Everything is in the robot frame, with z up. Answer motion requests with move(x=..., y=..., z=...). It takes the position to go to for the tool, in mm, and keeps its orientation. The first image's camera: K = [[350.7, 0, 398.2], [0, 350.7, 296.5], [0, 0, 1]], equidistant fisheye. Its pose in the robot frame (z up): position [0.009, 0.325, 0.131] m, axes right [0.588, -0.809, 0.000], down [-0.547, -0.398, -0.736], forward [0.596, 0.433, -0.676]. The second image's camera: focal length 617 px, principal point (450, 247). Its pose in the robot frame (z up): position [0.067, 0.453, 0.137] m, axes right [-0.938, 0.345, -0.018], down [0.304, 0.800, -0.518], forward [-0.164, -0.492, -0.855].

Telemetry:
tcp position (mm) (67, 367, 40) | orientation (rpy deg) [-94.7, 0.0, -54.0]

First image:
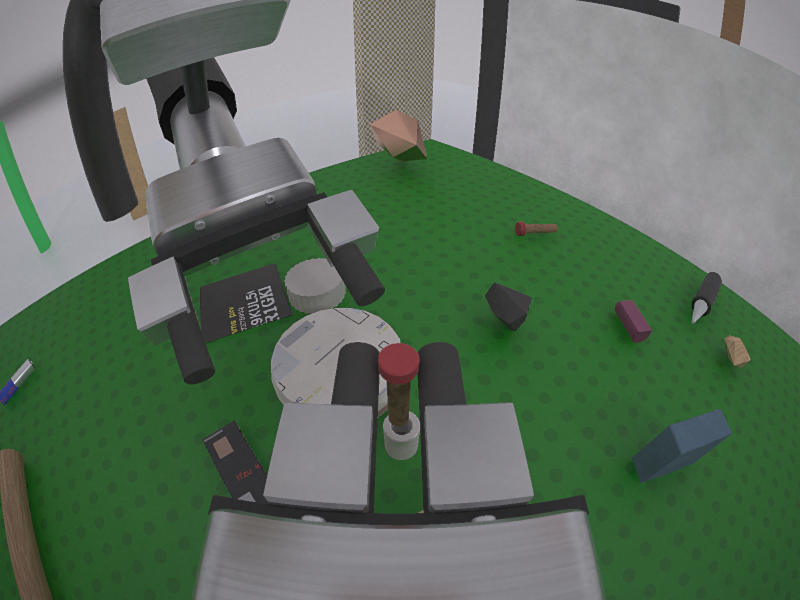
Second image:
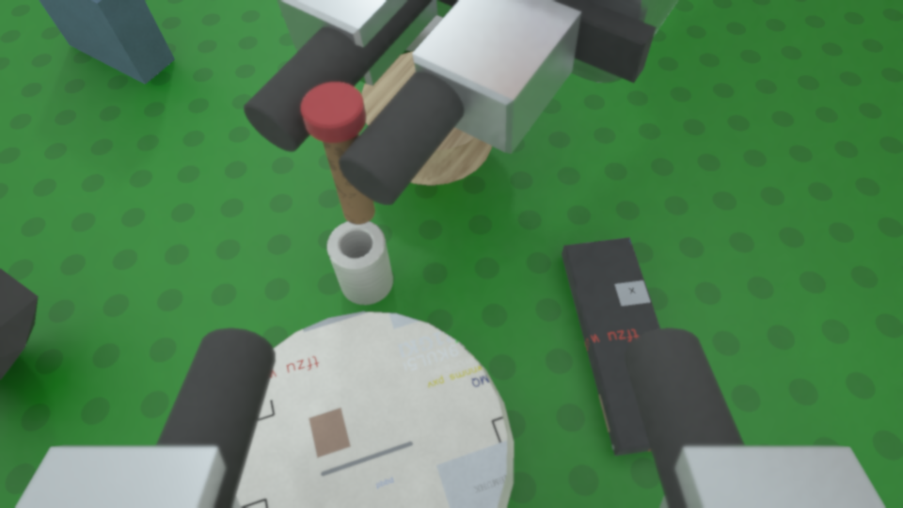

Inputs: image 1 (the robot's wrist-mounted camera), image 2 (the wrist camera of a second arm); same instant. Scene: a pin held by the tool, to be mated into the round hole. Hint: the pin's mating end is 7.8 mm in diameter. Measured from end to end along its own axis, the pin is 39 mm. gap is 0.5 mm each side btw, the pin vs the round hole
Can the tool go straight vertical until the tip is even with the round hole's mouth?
move(x=67, y=367, z=29)
